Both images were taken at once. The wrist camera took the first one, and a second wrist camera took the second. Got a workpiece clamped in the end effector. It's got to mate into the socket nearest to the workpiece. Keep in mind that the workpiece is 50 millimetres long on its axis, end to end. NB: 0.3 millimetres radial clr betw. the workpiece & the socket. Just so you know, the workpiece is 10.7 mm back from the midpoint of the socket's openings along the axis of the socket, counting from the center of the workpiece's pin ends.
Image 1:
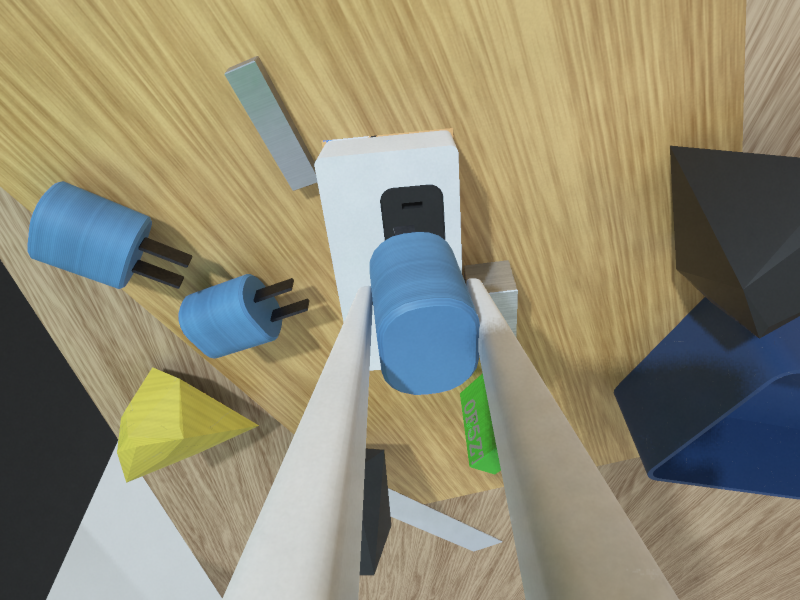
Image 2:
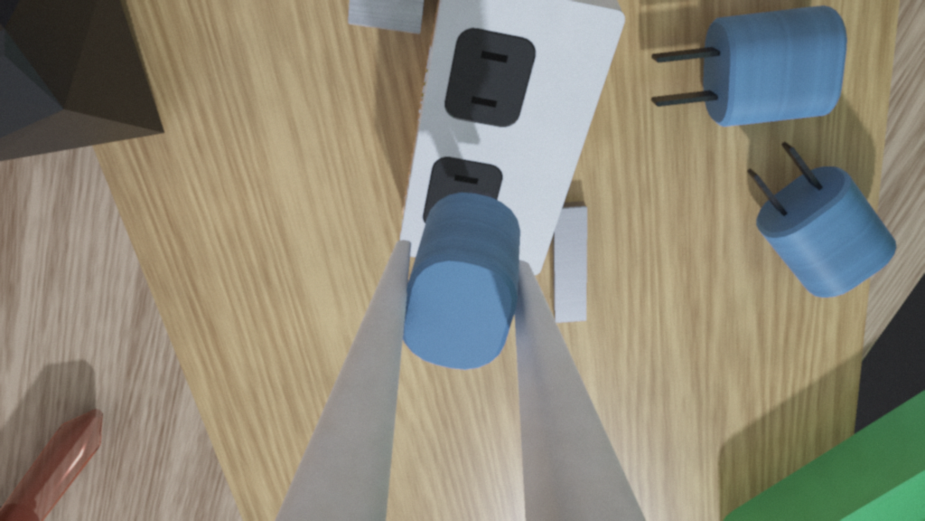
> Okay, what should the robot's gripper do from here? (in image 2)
Tilt the workpiece's rear end 5° right and 8° away from the camera, pivoting on its tip. Move the workpiece 0.37 cm left and 0.20 cm away from the camera. Then push it straight in.
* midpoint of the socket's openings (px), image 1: [413, 223]
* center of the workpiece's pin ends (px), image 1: [404, 245]
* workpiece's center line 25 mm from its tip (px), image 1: [415, 291]
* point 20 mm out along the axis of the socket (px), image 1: [415, 249]
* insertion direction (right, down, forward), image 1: [0.00, -0.52, 0.86]
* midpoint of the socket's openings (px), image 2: [461, 197]
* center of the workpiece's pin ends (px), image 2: [474, 213]
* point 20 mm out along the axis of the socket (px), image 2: [460, 239]
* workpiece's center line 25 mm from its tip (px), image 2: [466, 258]
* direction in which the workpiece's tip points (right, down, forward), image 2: [0.09, -0.51, 0.86]
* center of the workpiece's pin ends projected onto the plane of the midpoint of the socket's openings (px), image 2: [474, 192]
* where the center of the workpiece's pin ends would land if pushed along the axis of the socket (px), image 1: [404, 231]
